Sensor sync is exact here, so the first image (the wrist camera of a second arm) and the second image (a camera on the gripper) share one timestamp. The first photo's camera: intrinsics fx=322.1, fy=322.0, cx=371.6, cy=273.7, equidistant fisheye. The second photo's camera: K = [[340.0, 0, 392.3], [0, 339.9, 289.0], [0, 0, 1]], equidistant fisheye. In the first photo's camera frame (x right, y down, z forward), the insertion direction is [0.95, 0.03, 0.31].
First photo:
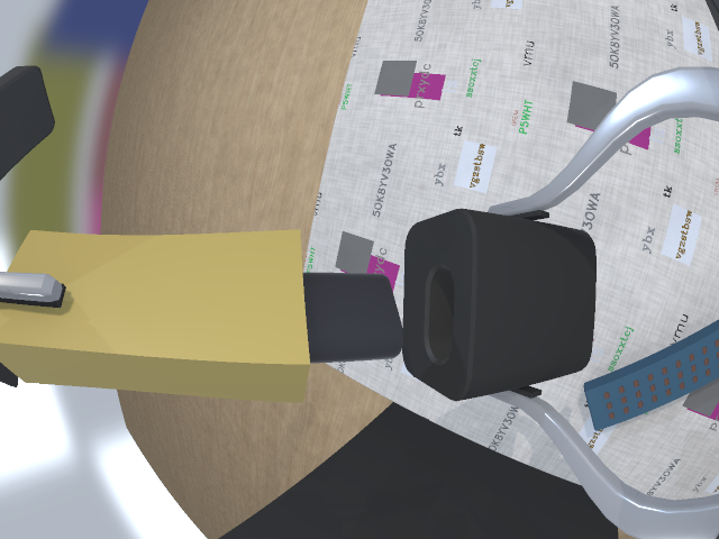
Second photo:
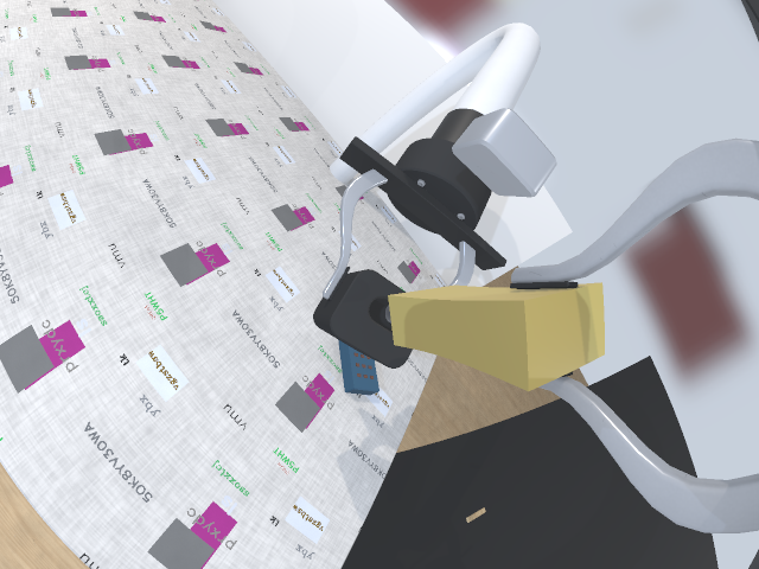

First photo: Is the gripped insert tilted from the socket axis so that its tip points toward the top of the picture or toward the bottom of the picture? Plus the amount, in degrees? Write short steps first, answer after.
Tip at (389, 314)
50 mm back along its center line: (168, 313)
If it were straight, that would be at (167, 311)
The difference has a component of 2.3 px toward the bottom of the picture
At about 4.67 px/mm, that's 2.3 / 4.67 = 0.5 mm
Its rear end leans asin(0.5 / 50) = 1° that way, so its tip points toward the top of the picture
So: up, 1°

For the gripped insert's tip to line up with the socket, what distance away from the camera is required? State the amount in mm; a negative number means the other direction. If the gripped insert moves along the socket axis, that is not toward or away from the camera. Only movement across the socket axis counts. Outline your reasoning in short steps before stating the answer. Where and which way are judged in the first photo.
The first photo: tip at (389, 314), socket at (438, 314)
The second photo: tip at (405, 311), socket at (390, 316)
Let g be the gap along the axis, d the offset away from the first photo's camera, and s the offset downward in the first photo
s ≈ -0.4 mm
In the first photo it looks 11.2 mm out along the axis: 0.87 g + 0.5 d = 11.2
In the second photo it looks -3.6 mm across the axis (down is positive): 0.96 d + 0.27 s = -3.6
Solving: g = 15.0 mm, d = -3.6 mm
So: +3.6

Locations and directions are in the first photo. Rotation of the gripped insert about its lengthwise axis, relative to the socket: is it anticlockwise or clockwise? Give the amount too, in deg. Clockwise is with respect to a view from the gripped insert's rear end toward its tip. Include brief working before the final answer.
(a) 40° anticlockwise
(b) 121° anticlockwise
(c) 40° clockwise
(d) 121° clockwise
Across its tip, its midline runs from (380, 280) to (399, 353)
Matched to the socket, that would run from (390, 270) to (388, 356)
So it's rolled about 40° anticlockwise
So: a

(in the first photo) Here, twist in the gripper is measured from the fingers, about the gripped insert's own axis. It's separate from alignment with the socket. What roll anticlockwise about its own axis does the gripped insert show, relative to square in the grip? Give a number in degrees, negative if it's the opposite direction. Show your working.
Across its tip, its midline runs from (380, 280) to (399, 353)
Square in the fingers, that would run from (382, 276) to (396, 356)
So it's rolled about 10° anticlockwise
So: +10
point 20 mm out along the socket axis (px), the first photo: (364, 316)
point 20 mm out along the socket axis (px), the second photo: (407, 319)
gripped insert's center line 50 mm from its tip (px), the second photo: (466, 319)
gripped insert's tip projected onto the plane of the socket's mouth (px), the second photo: (392, 309)
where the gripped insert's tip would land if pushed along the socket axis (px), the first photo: (445, 312)
